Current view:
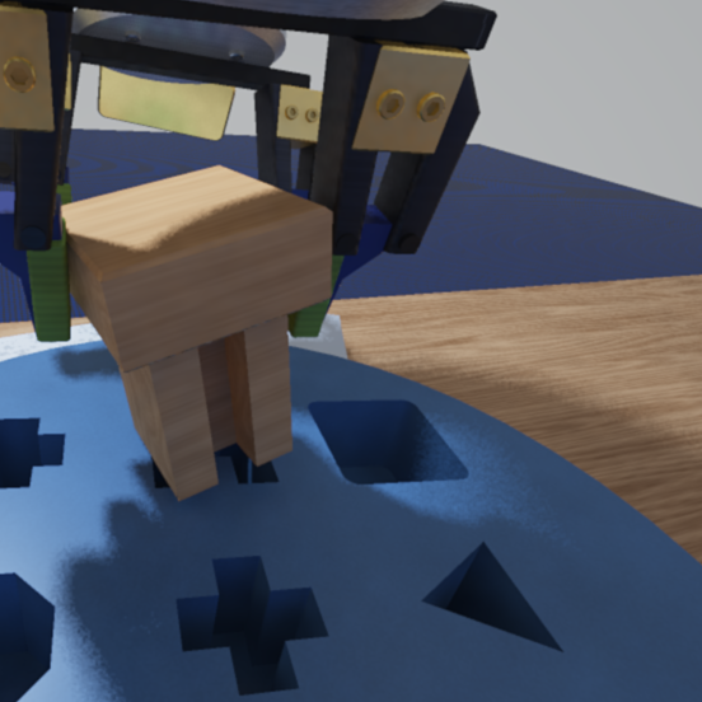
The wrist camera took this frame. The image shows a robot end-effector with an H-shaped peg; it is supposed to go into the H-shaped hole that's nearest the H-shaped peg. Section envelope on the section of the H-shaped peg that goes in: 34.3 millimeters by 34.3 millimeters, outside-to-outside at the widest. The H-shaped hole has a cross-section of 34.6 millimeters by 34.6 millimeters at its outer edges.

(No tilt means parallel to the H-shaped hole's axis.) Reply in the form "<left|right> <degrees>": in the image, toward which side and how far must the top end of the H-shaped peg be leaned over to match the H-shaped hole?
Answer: right 12
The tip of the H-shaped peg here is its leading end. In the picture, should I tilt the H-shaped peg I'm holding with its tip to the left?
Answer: Yes
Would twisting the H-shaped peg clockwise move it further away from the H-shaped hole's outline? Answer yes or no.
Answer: No
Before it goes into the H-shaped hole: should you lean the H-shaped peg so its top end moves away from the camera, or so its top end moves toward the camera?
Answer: away
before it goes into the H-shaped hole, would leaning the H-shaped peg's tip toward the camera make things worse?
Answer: no
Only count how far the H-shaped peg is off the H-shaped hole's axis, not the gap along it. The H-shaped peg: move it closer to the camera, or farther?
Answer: Farther
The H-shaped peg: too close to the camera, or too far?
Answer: Too close
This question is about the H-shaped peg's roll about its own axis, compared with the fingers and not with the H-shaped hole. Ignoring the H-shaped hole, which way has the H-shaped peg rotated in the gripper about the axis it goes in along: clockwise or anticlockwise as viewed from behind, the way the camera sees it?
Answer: anticlockwise
